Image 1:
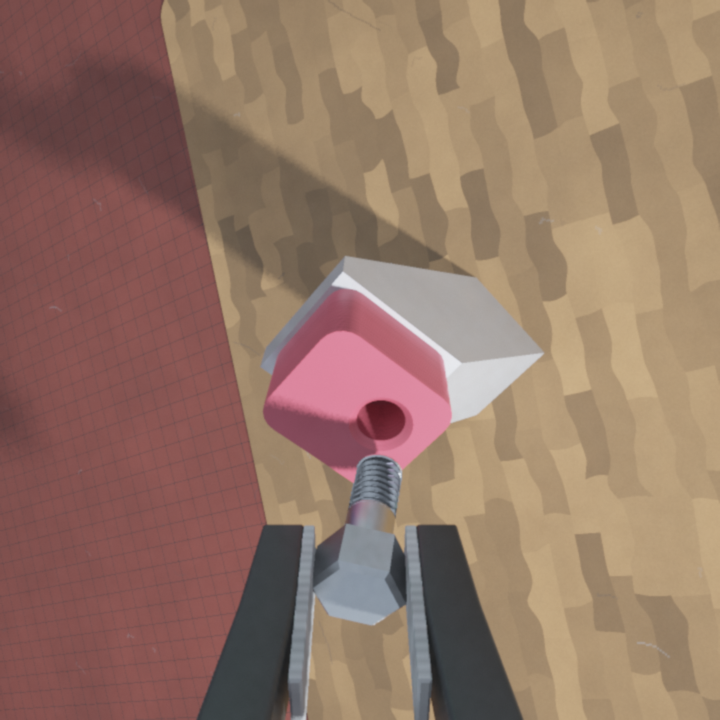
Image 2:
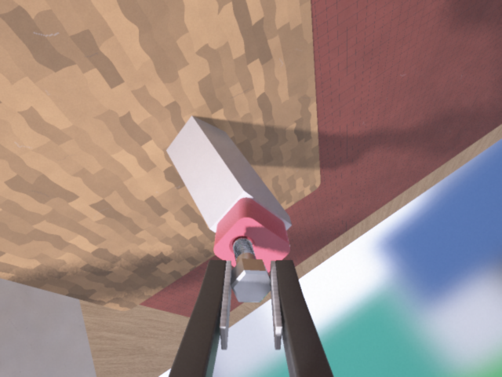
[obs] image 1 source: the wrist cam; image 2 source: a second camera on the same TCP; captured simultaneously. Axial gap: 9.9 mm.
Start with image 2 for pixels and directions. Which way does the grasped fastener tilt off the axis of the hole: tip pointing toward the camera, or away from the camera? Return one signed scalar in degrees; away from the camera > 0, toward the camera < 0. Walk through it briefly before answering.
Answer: Tip at [242, 246]
30 mm back along its center line: [249, 276]
If it were straight, that would be at [242, 281]
The difference has a component of 4.4 px toward the camera
At about 1.49 px/mm, that's 4.4 / 1.49 = 3.0 mm
Its tail end leans asin(3.0 / 30) = 6° that way, so its tip points away from the camera
So: 6
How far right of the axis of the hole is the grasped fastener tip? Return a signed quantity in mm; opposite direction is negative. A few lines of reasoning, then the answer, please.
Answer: Tip at [242, 246], hole at [242, 246]
Gap along the axis ≈ 9.9 mm
Pushed straight in, it lands at [242, 236]
Its miss has a component of 0.2 px right
Scale that way ≈ 1.57 px/mm
Offset = 0.2 / 1.57 = 0.1 mm
So: 0.1
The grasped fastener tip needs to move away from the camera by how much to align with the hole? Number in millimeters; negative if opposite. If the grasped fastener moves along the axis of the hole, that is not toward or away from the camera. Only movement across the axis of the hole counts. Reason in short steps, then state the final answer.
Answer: Image 2: tip at [242, 246], hole at [242, 246]
Image 1: tip at [379, 470], hole at [380, 424]
Let g be the gap along the axis, d the offset away from image 2's camera, and s the offset to the right in image 2
s ≈ 0.1 mm
In image 2 it looks 0.1 mm out along the axis: 0.6 g + 0.8 d = 0.1
In image 1 it looks 11.6 mm out along the axis: 0.56 g - 0.83 d - 0.01 s = 11.6
Solving: g = 9.9 mm, d = -7.3 mm
So: 7.3
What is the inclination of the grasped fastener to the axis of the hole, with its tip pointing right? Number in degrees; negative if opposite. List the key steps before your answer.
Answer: Tip at [242, 246]
30 mm back along its center line: [249, 276]
If it were straight, that would be at [242, 281]
The difference has a component of 7.0 px right
At about 1.94 px/mm, that's 7.0 / 1.94 = 3.6 mm
Its tail end leans asin(3.6 / 30) = 7° that way, so its tip points left
So: -7
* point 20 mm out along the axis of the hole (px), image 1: [380, 472]
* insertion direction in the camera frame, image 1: [0.03, -0.49, 0.87]
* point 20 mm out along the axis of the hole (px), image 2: [242, 266]
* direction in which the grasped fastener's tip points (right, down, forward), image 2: [-0.15, -0.35, 0.93]
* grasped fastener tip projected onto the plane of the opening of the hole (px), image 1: [380, 447]
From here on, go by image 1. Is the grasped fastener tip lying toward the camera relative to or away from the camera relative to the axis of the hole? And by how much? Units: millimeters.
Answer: away, 7.3 mm
